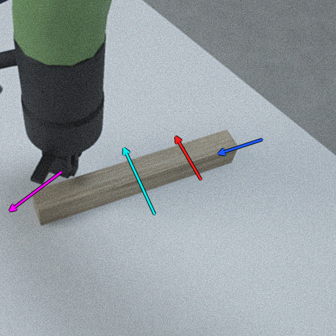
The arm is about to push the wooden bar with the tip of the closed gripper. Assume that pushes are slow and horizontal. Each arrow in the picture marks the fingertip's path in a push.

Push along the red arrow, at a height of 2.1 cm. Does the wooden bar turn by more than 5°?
Yes
